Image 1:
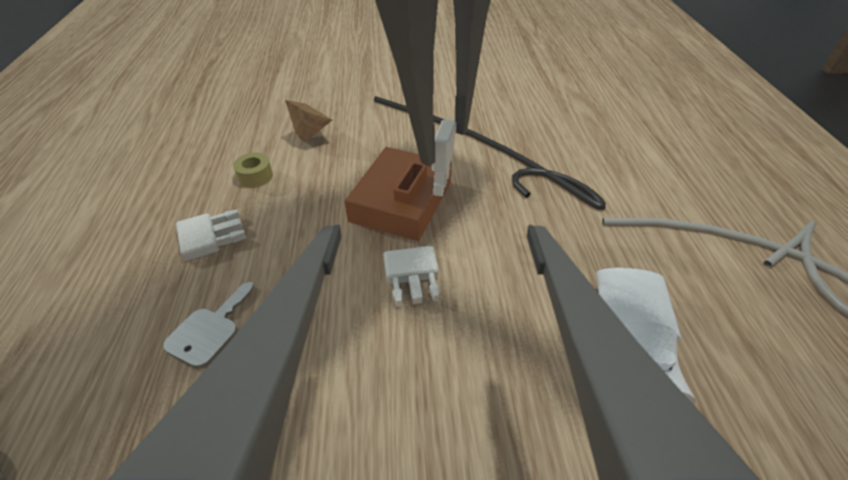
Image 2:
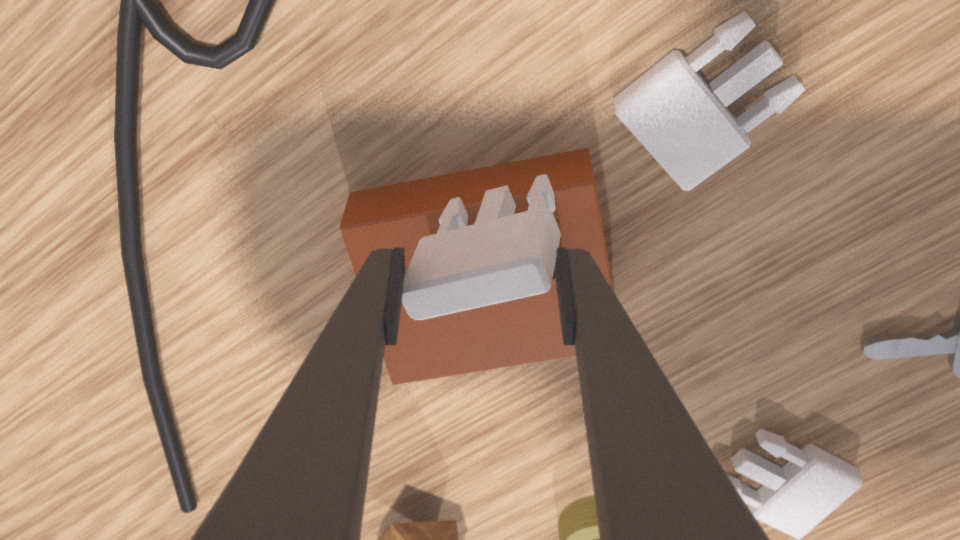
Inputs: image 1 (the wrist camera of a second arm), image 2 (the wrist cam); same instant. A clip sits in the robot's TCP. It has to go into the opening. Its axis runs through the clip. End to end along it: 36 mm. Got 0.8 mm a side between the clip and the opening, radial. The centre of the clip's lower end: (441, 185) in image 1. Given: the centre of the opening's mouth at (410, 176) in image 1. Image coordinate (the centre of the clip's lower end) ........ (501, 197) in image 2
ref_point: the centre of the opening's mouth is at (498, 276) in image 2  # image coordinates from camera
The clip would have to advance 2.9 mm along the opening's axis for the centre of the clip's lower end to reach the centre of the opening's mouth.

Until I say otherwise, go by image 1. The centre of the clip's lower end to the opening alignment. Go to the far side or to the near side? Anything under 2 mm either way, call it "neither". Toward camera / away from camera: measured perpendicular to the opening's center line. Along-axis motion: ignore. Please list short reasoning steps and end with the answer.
Image 1: leading end at (441, 185), opening at (410, 176)
Image 2: leading end at (501, 197), opening at (498, 276)
Let g be the gap along the axis, d the offset away from image 1's camera, and s the offset to the right in image 1
s ≈ 18.4 mm
In image 1 it looks -5.7 mm out along the axis: 0.78 g + 0.62 d - 0.02 s = -5.7
In image 2 it looks 0.6 mm across the axis (right is positive): -0.85 d - 0.53 s = 0.6
Solving: g = 2.8 mm, d = -12.2 mm
Answer: far side
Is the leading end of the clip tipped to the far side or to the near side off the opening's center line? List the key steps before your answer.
If it were straight, the clip would be seen about 50° from end-on
It's seen about 60° from end-on
Its back end leans 60 - 50 = 10° to the far side, so its leading end points to the near side
Answer: near side
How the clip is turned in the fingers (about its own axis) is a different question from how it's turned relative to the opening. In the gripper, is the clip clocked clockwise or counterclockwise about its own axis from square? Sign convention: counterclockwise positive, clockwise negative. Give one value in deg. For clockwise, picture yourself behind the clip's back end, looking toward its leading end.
22
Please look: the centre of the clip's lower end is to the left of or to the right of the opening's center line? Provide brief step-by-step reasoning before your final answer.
Leading end at (441, 185), opening at (410, 176)
Gap along the axis ≈ 2.9 mm
Pushed straight in, it lands at (441, 189)
Its miss has a component of 30.4 px right
Scale that way ≈ 1.66 px/mm
Offset = 30.4 / 1.66 = 18.3 mm
Answer: right
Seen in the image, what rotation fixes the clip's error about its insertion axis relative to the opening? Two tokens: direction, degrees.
clockwise 9
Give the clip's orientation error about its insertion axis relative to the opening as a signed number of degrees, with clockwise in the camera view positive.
-9°
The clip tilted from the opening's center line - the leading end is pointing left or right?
left
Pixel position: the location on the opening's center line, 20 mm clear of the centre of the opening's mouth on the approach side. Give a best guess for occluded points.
(409, 149)
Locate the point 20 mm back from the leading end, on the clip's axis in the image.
(443, 155)
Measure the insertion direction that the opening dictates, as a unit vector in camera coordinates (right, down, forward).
[-0.01, 0.70, 0.71]
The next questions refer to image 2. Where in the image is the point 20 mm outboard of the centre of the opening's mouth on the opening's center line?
(499, 326)
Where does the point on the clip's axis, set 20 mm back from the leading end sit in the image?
(485, 247)
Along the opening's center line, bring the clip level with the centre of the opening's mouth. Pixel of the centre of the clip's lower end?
(501, 191)
